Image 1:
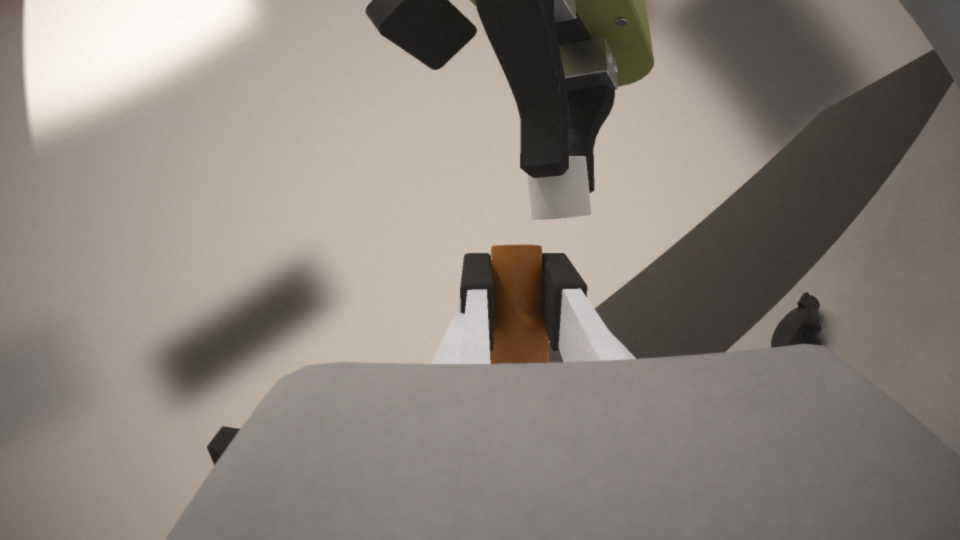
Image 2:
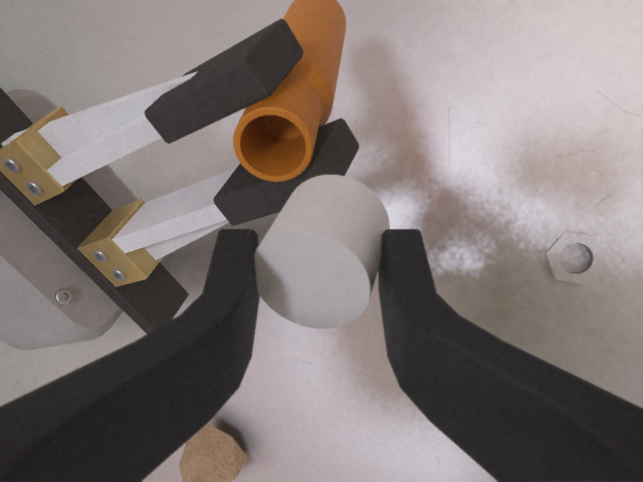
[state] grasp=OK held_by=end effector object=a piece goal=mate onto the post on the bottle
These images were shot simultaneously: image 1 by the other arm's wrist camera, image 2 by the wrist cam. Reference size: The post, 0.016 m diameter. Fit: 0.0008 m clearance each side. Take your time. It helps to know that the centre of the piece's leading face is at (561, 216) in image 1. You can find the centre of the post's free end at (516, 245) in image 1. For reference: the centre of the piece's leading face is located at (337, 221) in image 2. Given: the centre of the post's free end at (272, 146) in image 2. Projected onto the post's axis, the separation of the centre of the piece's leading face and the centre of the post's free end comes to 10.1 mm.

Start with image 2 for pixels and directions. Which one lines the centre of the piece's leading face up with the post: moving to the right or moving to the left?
Left
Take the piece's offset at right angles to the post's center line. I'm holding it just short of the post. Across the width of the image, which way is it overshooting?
To the right.
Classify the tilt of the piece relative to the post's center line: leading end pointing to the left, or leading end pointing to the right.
Right
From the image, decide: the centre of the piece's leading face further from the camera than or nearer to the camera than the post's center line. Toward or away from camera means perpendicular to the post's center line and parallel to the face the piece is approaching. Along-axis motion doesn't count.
Further
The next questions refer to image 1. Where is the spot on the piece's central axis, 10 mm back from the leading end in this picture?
(558, 187)
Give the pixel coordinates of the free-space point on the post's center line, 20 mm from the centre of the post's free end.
(515, 183)
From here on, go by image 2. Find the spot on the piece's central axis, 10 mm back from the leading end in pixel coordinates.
(323, 250)
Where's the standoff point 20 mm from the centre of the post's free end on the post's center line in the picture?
(254, 197)
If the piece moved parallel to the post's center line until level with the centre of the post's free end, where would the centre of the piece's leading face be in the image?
(340, 195)
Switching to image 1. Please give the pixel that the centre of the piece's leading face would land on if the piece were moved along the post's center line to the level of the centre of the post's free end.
(561, 246)
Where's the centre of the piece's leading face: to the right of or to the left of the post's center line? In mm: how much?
Right, 14.8 mm
